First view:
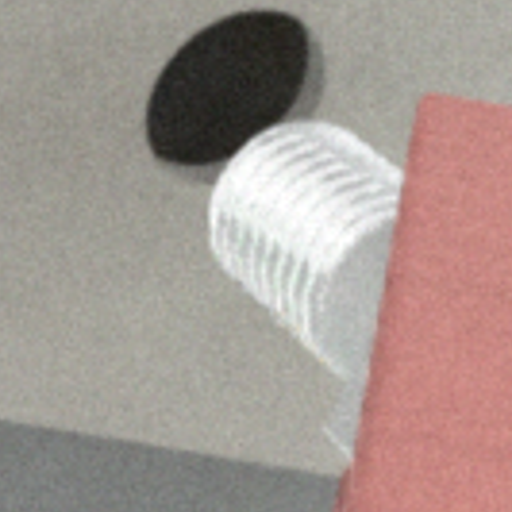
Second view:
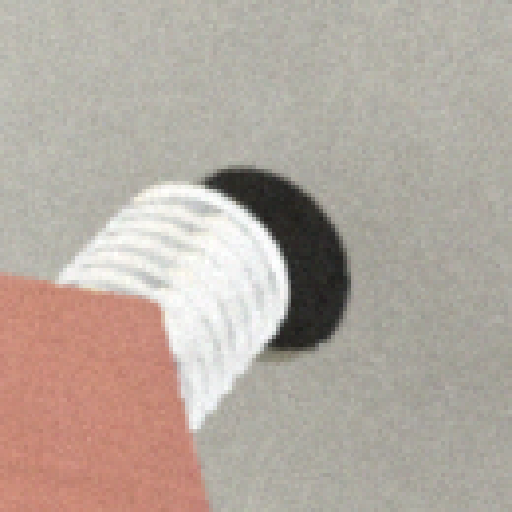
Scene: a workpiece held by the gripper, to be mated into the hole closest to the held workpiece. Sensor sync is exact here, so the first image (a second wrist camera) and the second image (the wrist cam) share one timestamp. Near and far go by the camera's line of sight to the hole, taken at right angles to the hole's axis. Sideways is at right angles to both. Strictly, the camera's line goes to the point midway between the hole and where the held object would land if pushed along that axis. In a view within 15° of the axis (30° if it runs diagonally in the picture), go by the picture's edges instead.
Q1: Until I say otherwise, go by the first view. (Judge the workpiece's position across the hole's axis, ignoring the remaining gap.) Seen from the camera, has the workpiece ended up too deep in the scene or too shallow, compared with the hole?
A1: Too deep

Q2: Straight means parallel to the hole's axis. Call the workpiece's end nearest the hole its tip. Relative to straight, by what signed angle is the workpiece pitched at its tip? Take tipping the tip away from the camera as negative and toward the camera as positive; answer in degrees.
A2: -11.1°

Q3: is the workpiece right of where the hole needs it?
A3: no

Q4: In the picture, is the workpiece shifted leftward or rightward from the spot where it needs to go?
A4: It's shifted leftward.

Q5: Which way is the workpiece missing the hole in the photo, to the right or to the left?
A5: It's missing it to the left.
